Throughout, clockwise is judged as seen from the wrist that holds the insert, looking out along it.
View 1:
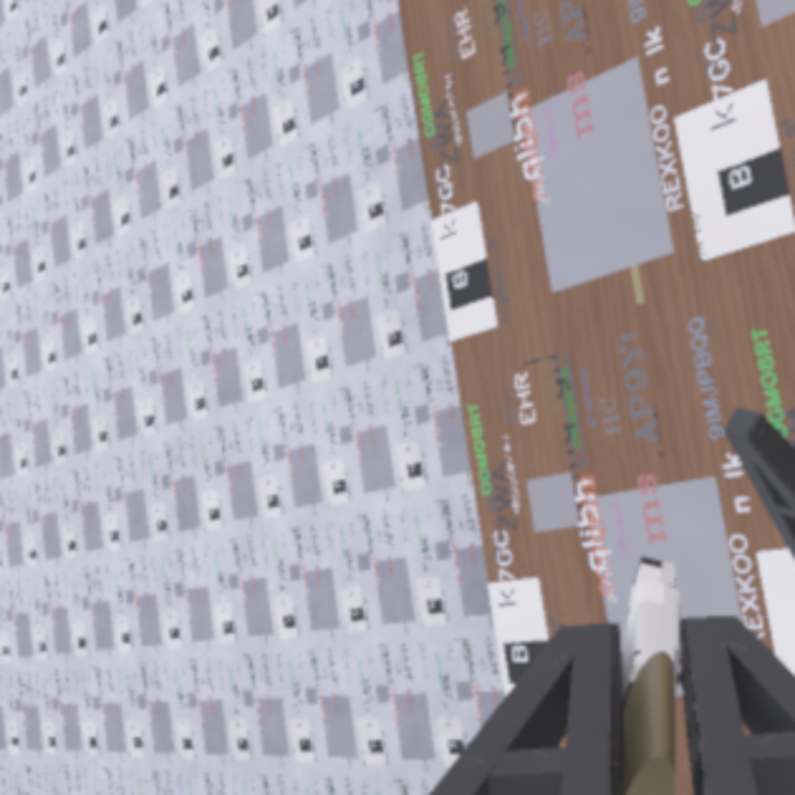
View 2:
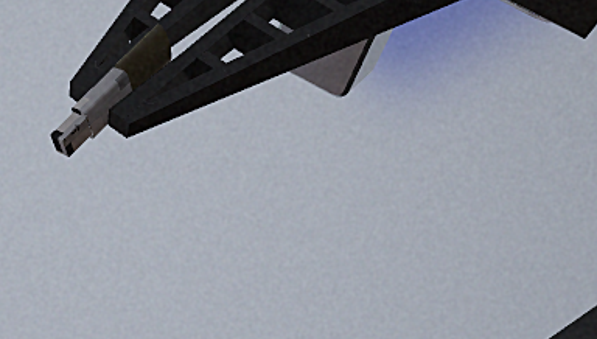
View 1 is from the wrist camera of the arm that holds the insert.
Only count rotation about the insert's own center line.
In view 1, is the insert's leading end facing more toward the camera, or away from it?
Away
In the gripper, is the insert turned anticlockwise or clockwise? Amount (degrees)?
17 deg clockwise
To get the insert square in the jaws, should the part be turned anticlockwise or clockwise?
Anticlockwise
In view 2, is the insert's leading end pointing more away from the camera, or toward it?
Toward
